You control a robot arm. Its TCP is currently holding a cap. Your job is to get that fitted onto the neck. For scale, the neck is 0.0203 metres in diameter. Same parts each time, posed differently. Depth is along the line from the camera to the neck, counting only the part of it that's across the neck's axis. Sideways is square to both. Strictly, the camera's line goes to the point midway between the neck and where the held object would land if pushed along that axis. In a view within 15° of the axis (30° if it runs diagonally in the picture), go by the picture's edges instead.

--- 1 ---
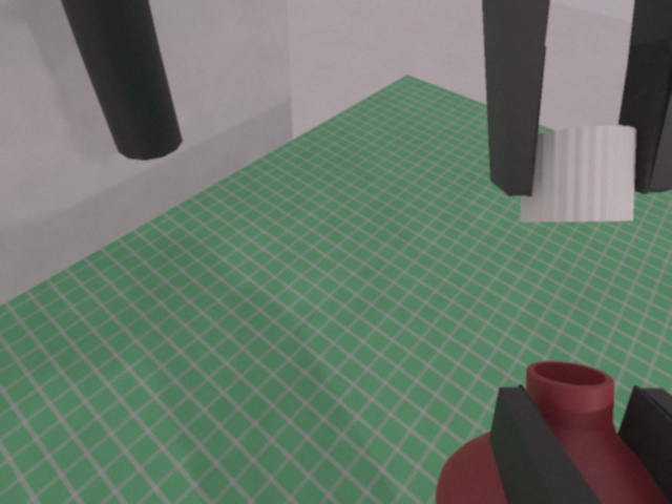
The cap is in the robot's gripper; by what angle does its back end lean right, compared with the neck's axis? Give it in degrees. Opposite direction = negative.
-0.4

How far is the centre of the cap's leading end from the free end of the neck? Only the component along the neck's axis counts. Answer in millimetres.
39.5 mm

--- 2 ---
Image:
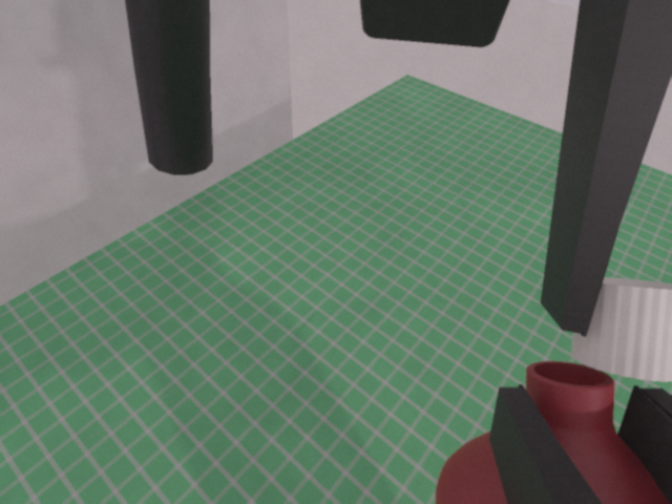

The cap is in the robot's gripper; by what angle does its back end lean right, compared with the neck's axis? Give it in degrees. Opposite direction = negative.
+2.5

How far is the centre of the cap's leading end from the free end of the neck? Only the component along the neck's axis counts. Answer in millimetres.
2.7 mm

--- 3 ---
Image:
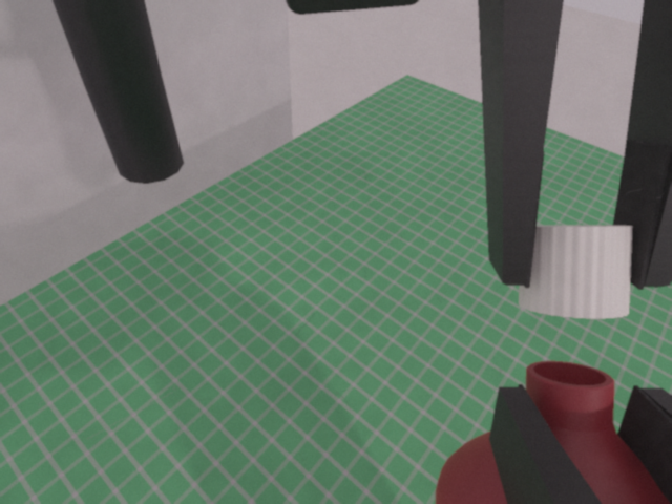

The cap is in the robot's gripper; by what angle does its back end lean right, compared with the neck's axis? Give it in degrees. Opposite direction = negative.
0.0

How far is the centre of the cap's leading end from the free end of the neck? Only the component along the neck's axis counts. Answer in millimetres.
17.2 mm

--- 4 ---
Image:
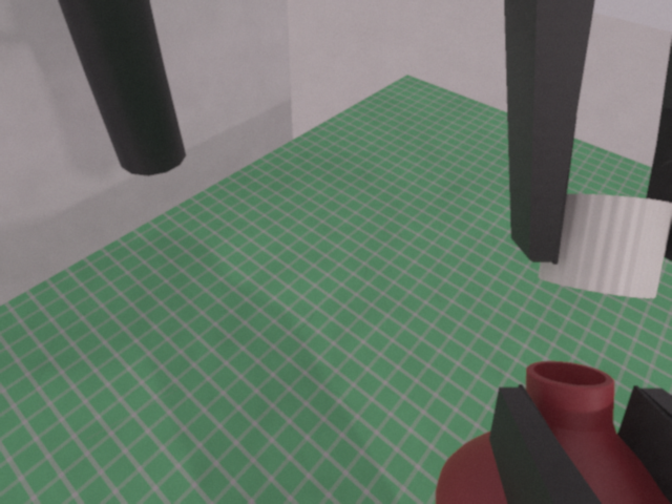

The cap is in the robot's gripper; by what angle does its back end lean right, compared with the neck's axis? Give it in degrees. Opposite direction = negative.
+7.2

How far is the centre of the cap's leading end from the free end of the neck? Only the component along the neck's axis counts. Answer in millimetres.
23.6 mm

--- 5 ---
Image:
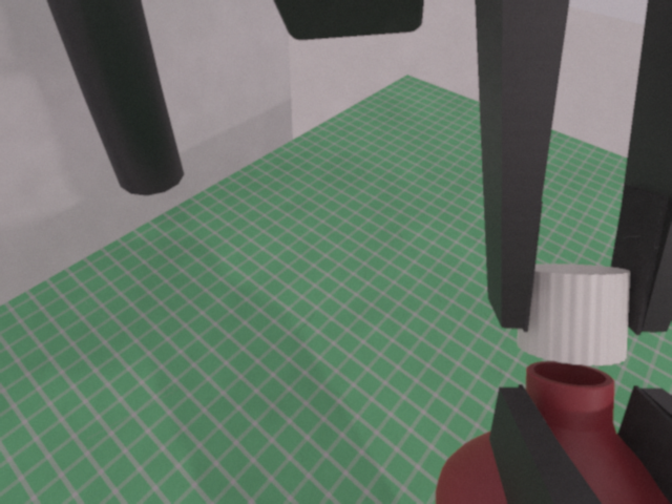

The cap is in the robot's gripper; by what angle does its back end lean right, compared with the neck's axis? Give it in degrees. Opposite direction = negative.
0.0

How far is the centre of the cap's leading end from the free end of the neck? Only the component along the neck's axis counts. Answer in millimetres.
6.3 mm

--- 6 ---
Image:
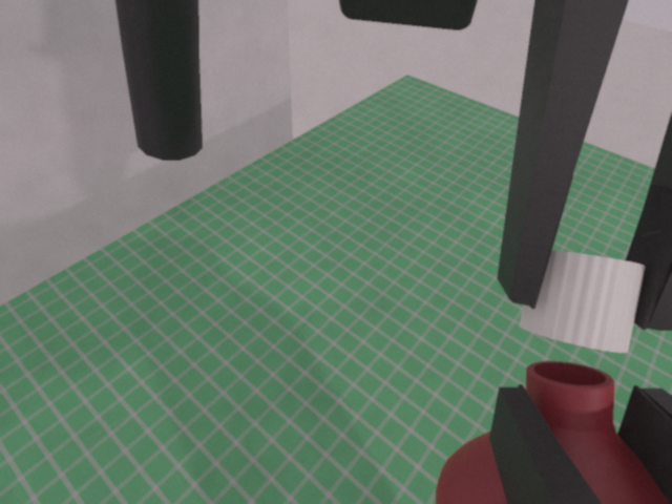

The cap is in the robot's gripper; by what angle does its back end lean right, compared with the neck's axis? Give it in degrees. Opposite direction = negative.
+8.0

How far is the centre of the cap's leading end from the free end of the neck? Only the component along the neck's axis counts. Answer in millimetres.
9.5 mm

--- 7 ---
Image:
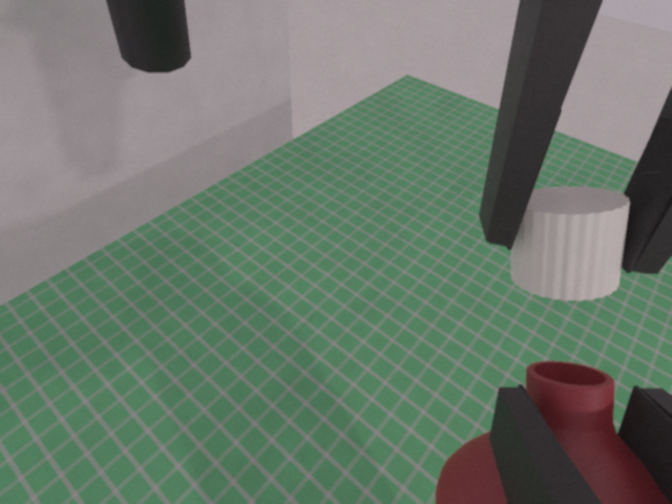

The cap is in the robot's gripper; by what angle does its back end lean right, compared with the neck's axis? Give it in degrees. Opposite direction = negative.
+2.3

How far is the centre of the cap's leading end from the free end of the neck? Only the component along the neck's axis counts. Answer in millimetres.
24.8 mm

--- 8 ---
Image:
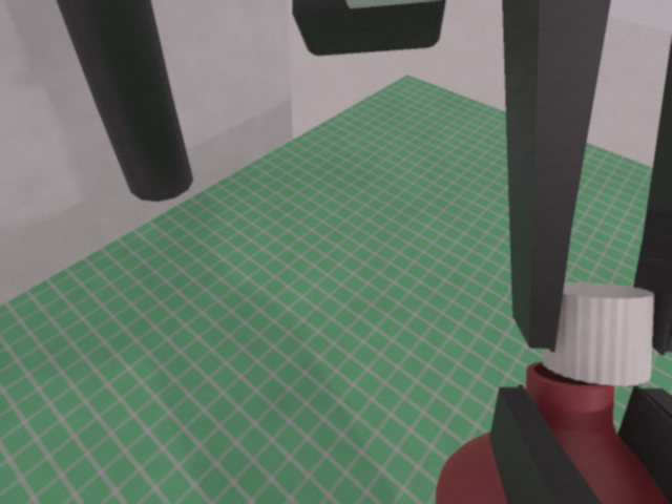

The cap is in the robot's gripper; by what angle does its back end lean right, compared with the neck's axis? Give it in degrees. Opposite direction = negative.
-0.1

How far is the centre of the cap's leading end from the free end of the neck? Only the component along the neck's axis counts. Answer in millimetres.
0.3 mm
